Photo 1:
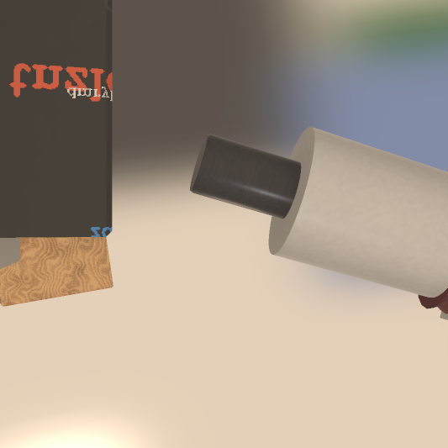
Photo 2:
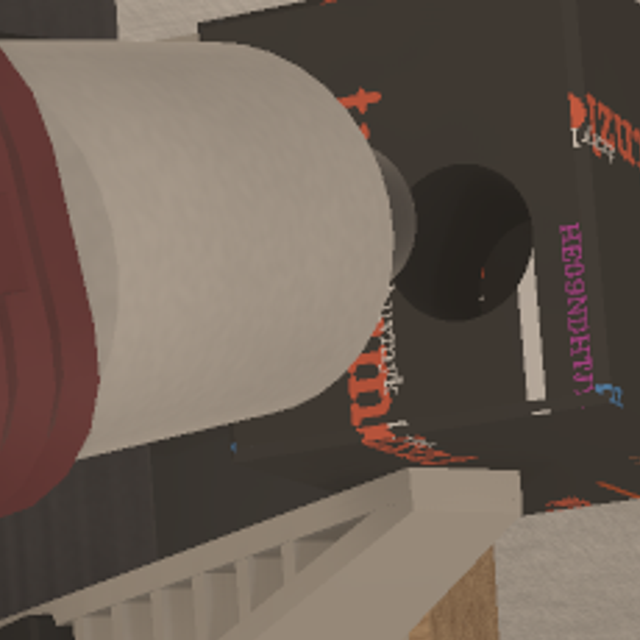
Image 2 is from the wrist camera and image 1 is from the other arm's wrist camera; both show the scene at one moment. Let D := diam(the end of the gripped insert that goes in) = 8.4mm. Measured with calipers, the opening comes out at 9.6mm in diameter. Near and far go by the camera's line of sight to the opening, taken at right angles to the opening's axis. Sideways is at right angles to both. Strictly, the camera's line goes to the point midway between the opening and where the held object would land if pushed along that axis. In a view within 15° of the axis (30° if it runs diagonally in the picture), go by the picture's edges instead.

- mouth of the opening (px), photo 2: (459, 242)
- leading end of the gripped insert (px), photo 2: (351, 217)
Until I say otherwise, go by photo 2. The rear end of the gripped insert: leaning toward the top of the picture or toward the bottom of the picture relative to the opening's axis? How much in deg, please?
15 deg down
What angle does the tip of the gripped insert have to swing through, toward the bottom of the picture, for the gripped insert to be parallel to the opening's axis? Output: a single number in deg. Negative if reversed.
15
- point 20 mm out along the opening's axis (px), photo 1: (253, 155)
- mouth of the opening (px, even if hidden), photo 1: (103, 151)
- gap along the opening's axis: 12.2 mm
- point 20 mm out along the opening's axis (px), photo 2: (297, 158)
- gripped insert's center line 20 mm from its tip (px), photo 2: (155, 240)
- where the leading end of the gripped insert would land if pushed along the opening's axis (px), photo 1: (103, 160)
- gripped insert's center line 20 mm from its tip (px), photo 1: (334, 203)
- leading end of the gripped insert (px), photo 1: (198, 162)
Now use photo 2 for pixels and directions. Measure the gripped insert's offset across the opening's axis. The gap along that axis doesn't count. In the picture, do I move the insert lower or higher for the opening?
Move it higher in the picture.
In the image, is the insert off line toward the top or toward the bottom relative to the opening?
Toward the bottom
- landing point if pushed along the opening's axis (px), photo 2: (445, 265)
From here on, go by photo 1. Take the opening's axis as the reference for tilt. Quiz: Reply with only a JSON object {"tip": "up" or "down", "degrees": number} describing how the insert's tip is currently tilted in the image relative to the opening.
{"tip": "up", "degrees": 16}
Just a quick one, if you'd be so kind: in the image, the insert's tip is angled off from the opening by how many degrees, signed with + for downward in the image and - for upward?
-16°
